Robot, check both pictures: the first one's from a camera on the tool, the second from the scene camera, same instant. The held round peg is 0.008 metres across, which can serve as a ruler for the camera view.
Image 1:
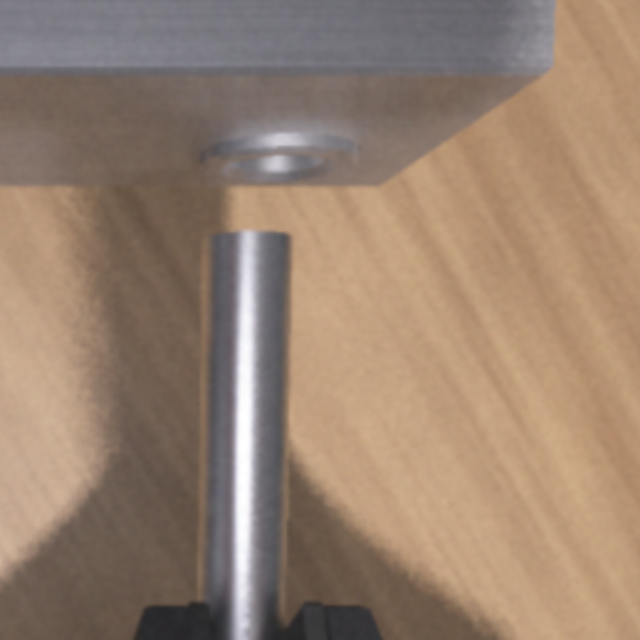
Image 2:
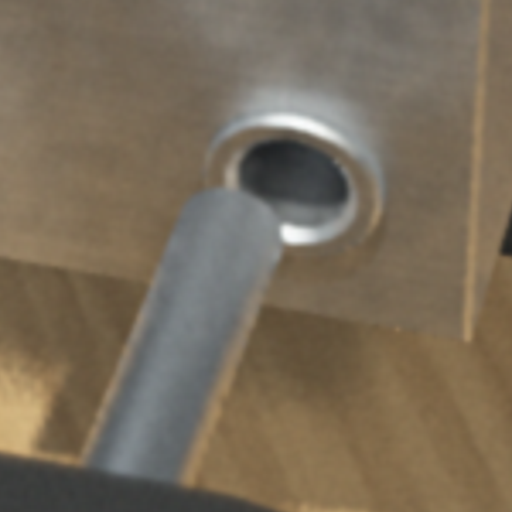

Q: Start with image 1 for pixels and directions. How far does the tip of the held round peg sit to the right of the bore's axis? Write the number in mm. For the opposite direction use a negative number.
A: -2.6
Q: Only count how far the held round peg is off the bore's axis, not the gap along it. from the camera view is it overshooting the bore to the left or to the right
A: to the left
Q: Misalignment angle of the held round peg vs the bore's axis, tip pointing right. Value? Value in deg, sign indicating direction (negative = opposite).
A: 0
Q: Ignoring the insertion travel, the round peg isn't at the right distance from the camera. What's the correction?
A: Move it farther from the camera.
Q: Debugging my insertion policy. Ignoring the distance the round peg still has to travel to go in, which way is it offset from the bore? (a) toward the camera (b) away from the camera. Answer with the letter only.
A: a
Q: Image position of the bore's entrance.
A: [278, 169]
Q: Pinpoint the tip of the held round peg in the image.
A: [247, 238]
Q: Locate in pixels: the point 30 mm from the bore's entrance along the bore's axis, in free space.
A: [271, 503]
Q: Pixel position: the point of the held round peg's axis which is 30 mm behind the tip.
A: [241, 572]
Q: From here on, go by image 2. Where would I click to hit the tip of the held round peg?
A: [232, 229]
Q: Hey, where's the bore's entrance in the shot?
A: [290, 190]
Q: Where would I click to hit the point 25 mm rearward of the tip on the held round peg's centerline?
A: [139, 465]
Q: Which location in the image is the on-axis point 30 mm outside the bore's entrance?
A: [184, 470]
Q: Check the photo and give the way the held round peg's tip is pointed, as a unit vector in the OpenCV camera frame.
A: [0.25, -0.63, 0.74]
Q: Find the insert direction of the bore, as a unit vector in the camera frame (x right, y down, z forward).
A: [0.25, -0.63, 0.74]
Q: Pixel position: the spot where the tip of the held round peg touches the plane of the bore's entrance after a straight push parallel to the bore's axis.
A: [253, 174]
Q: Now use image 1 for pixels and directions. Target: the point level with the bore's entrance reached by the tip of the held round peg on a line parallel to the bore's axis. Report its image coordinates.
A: [248, 166]
